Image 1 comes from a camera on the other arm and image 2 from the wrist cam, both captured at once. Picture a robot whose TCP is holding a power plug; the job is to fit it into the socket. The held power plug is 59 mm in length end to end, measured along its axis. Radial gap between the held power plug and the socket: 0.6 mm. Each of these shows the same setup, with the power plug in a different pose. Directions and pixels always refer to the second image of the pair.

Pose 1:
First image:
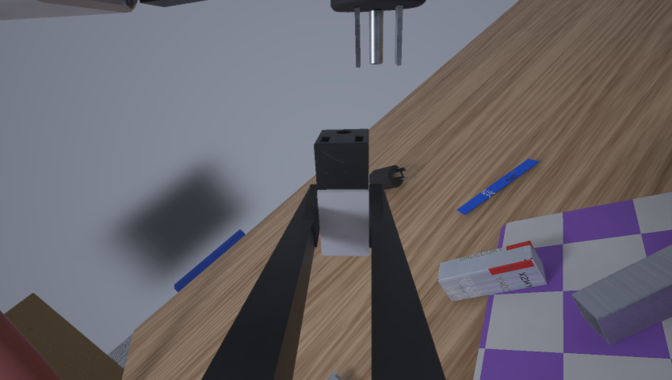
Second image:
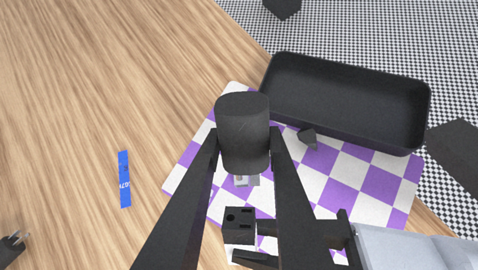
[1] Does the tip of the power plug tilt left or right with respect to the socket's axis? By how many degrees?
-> 0°
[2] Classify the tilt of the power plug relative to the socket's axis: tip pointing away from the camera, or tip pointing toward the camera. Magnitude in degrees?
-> 0°
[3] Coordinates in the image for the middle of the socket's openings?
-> (238, 217)
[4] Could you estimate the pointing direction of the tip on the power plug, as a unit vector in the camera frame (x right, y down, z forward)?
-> [0.08, 0.81, 0.58]

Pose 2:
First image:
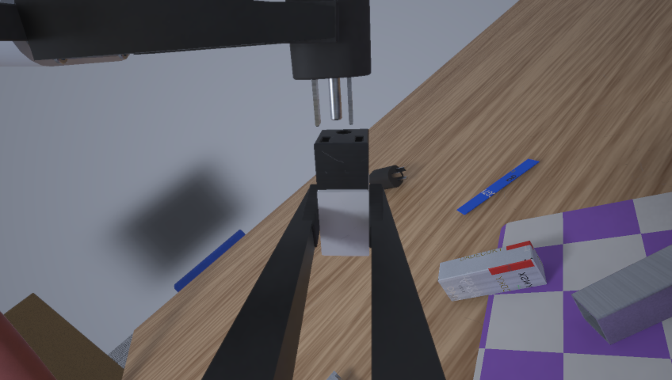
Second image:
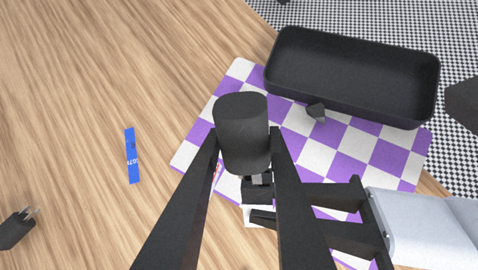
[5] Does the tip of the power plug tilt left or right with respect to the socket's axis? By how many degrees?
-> Right, 2°
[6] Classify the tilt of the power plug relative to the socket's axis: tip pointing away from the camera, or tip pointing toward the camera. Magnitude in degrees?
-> Away, 1°
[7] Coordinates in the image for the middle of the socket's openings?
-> (256, 177)
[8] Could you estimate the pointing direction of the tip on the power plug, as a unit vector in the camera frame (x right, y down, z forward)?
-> [0.12, 0.77, 0.63]

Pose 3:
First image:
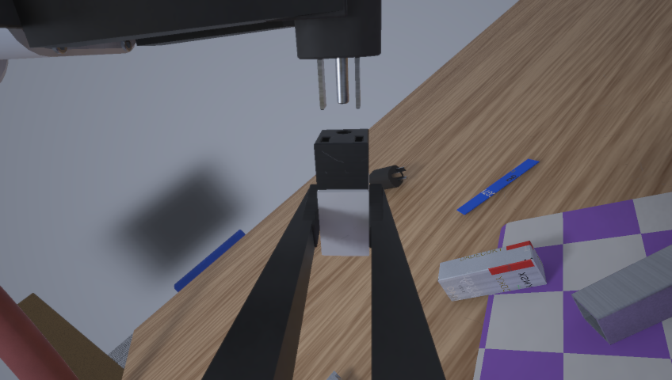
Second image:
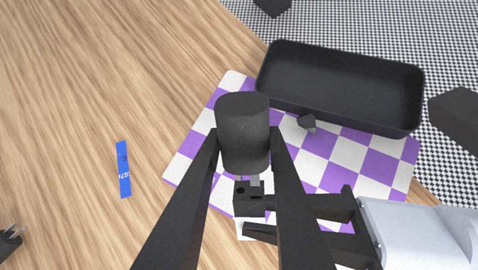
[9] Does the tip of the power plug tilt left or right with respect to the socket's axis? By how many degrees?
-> 0°
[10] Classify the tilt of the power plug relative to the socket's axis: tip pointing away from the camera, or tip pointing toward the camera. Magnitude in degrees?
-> 0°
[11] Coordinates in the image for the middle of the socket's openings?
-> (248, 189)
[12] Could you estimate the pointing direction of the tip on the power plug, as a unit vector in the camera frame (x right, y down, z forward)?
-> [0.08, 0.81, 0.59]

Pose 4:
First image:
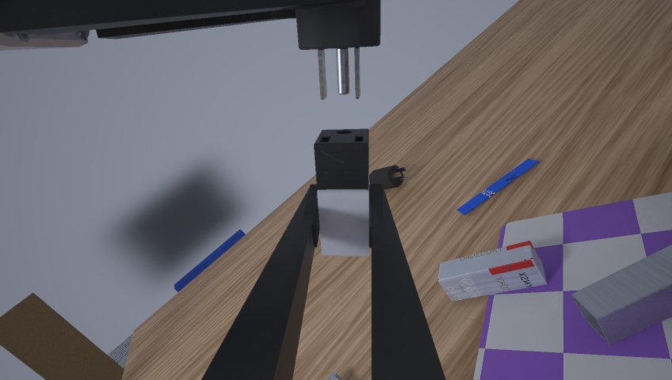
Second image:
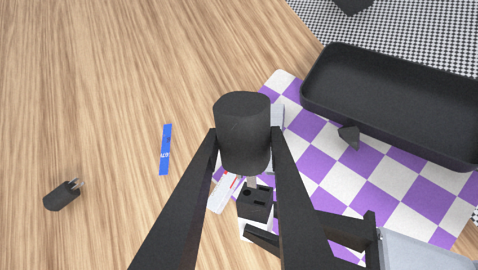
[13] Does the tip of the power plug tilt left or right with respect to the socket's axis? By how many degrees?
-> 0°
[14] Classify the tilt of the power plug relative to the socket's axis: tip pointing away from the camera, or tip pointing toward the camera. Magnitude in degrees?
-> 0°
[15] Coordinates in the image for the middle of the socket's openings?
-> (254, 193)
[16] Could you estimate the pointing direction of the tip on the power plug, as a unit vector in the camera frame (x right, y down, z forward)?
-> [0.08, 0.81, 0.59]

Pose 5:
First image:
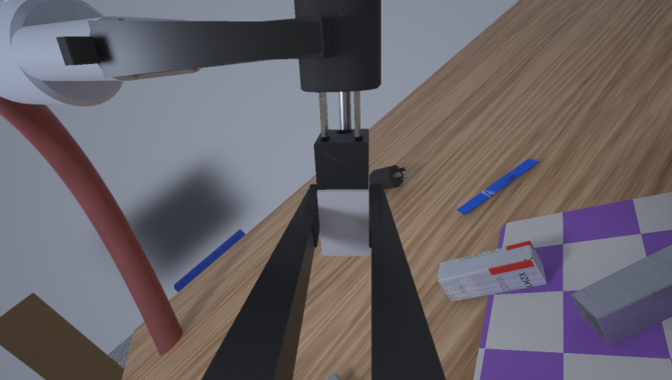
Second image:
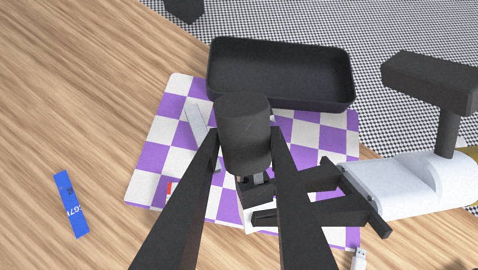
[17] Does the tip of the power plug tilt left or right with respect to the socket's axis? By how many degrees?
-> Right, 1°
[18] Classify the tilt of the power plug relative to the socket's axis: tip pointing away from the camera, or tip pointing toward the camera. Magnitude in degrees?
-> 0°
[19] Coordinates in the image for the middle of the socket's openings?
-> (252, 177)
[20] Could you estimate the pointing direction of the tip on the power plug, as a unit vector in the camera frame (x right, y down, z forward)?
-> [0.10, 0.80, 0.59]

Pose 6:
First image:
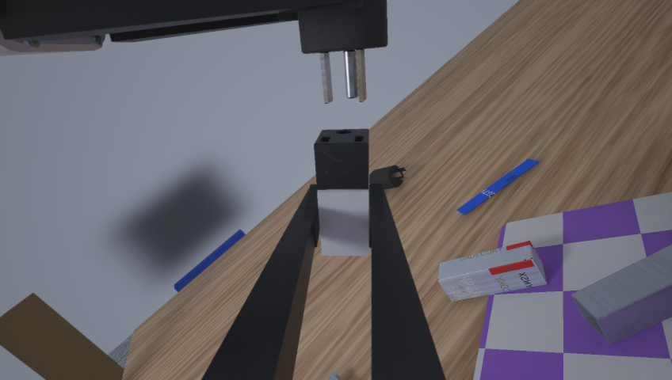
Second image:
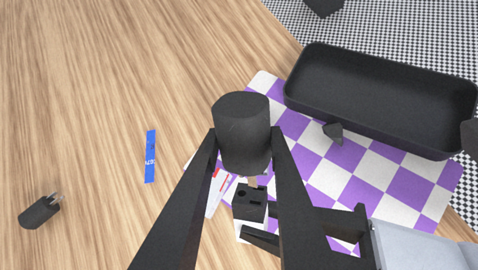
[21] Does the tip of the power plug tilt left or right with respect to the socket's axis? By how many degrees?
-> Right, 2°
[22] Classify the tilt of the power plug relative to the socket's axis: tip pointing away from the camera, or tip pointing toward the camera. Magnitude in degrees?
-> Away, 2°
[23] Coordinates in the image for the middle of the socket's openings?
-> (249, 194)
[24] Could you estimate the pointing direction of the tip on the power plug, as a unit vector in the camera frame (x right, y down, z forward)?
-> [0.11, 0.79, 0.60]
